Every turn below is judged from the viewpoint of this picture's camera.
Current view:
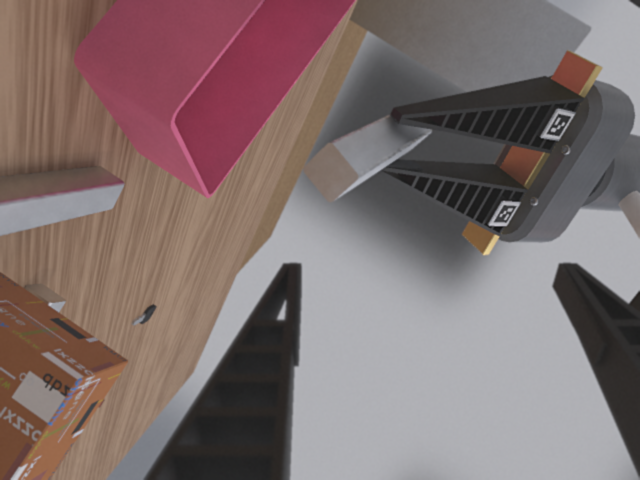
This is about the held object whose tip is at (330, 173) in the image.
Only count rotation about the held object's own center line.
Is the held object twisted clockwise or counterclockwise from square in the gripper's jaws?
Clockwise
